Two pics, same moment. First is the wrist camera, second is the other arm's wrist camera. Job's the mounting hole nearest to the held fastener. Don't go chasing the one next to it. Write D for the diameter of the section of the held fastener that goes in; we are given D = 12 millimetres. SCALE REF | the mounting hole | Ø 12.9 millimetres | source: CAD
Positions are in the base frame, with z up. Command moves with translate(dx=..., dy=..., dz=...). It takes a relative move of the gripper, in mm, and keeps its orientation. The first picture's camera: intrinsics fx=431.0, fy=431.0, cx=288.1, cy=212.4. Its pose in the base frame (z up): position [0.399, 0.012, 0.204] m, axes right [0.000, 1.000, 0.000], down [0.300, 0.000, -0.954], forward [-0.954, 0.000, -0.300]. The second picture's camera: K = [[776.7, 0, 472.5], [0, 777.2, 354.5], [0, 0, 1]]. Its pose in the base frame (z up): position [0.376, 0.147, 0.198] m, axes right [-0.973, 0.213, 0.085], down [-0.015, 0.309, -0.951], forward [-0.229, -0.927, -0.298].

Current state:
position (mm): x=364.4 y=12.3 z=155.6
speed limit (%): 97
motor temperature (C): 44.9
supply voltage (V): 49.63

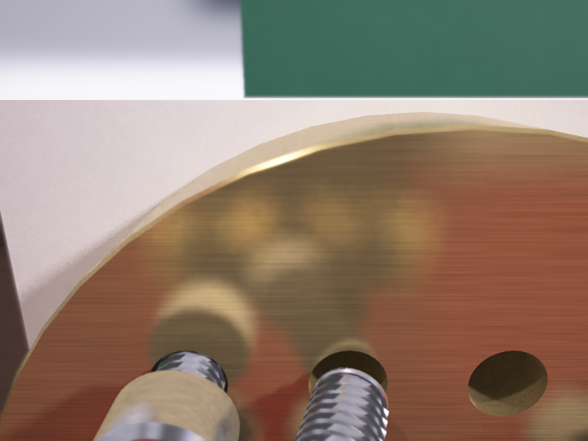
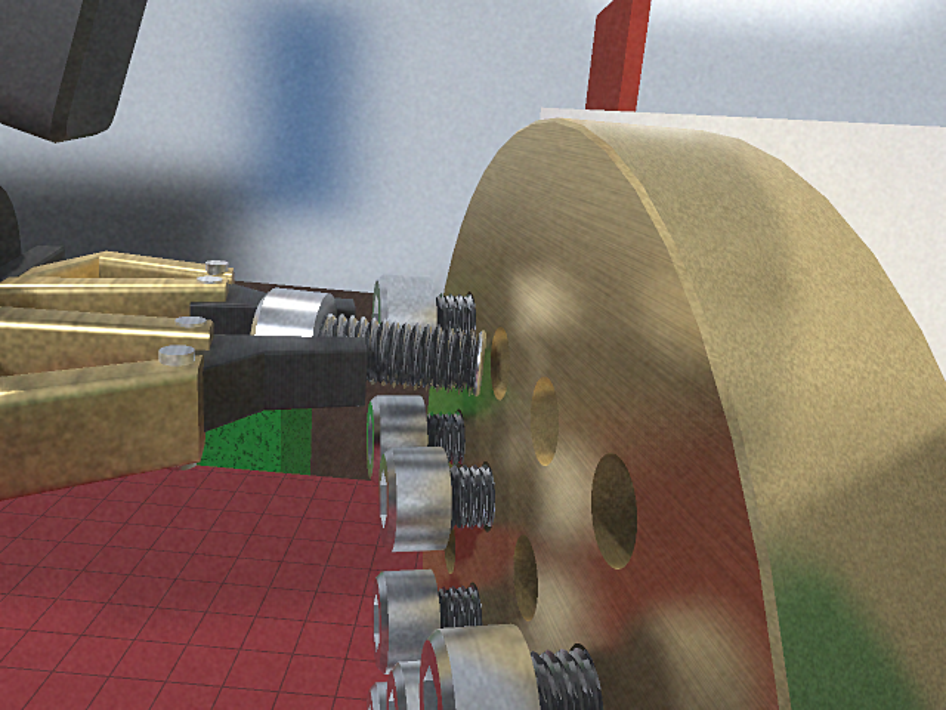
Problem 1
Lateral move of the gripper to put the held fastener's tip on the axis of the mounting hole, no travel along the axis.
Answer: translate(dx=0.0, dy=0.0, dz=0.1)
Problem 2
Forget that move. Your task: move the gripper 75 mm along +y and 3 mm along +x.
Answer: translate(dx=3.0, dy=75.0, dz=0.0)
